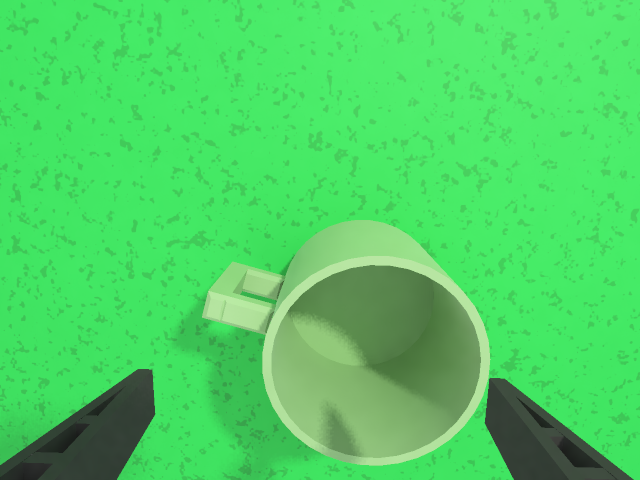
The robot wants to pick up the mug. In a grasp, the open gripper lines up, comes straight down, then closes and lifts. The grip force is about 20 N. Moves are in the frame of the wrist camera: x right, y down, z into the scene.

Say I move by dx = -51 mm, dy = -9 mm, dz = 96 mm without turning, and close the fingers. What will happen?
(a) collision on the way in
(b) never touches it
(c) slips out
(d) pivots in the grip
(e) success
e
